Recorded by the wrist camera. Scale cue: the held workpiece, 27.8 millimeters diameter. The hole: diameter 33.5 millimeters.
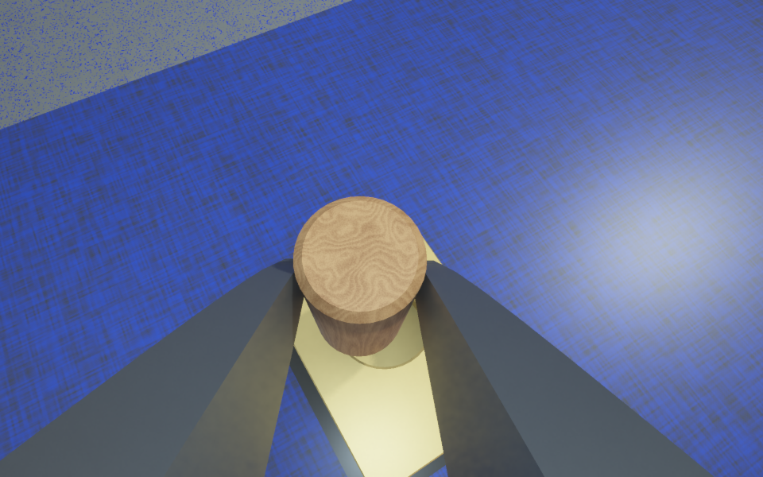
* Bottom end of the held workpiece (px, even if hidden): (359, 313)
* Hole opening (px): (383, 318)
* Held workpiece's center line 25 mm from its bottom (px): (359, 296)
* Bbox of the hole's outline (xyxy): [336, 273, 431, 366]
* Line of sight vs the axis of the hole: 16°
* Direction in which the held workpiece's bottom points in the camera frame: [-0.05, 0.34, 0.94]
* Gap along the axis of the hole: 12.2 mm
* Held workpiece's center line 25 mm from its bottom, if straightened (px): (358, 288)
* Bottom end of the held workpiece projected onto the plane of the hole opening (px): (360, 323)
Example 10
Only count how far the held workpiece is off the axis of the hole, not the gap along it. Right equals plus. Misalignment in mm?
-8.2 mm
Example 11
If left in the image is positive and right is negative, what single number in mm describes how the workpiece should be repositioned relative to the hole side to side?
-8.2 mm
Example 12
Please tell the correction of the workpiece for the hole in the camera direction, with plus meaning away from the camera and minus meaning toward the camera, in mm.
+2.1 mm
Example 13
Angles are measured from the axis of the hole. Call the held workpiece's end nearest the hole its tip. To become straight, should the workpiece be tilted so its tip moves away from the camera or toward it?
It should be tilted so its tip moves toward the camera.
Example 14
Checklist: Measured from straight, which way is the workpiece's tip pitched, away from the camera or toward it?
The tip is pitched 5° away from the camera.
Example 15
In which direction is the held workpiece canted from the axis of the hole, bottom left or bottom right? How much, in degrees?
1° left
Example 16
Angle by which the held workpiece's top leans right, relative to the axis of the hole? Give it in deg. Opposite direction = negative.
1
